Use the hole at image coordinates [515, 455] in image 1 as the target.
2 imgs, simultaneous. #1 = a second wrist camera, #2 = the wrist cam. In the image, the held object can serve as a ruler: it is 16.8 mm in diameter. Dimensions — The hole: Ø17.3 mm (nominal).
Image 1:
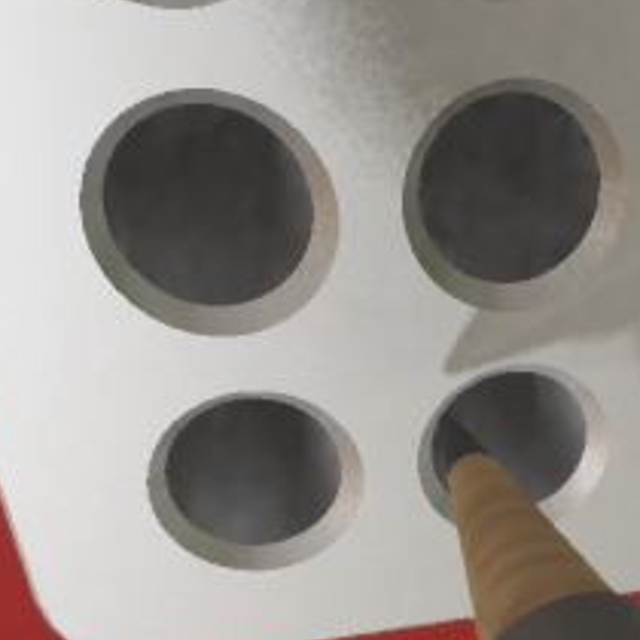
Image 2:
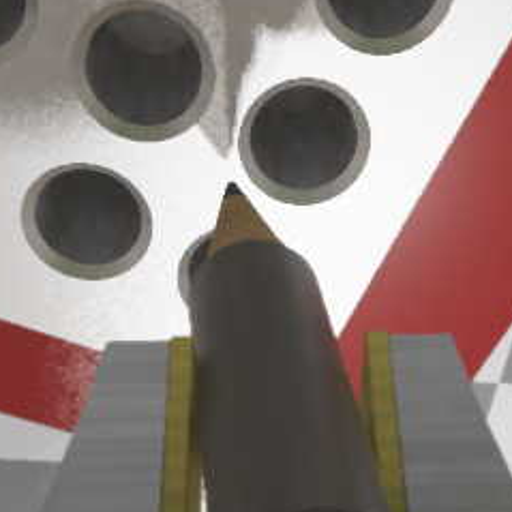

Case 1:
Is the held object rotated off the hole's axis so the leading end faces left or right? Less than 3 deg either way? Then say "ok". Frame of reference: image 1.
ok
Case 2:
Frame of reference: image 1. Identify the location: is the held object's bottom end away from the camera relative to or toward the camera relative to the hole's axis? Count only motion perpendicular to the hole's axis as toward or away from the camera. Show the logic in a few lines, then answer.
Image 1: leading end at (446, 420), hole at (515, 455)
Image 2: leading end at (231, 186), hole at (305, 144)
Let g be the gap along the axis, d the offset away from image 1's camera, and s the offset to the right in image 1
s ≈ -4.9 mm
In image 1 it looks -5.7 mm out along the axis: 0.61 g + 0.79 d + 0.02 s = -5.7
In image 2 it looks -12.4 mm across the axis (right is positive): 0.96 d + 0.28 s = -12.4
Solving: g = 5.7 mm, d = -11.5 mm
=> toward
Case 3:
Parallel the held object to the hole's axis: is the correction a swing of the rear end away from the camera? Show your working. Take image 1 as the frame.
If it were straight, the held object would be seen about 35° from end-on
It's seen about 38° from end-on
Its rear end leans 38 - 35 = 3° away from the camera, so its leading end points toward the camera
=> no
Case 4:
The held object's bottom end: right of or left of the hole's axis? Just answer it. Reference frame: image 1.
left
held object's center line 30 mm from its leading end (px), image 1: (549, 627)
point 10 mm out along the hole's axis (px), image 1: (542, 511)
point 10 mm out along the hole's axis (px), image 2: (310, 170)
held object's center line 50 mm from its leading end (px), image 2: (267, 366)
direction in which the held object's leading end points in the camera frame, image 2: [-0.15, -0.60, 0.79]
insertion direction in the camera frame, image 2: [-0.10, -0.62, 0.78]
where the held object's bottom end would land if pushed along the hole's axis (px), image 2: (230, 170)
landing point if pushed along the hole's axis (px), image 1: (431, 387)
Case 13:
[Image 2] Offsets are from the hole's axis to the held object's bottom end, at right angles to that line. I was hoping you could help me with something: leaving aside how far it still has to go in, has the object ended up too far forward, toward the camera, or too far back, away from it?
back
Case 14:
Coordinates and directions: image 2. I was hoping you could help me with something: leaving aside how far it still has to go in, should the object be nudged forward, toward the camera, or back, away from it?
forward
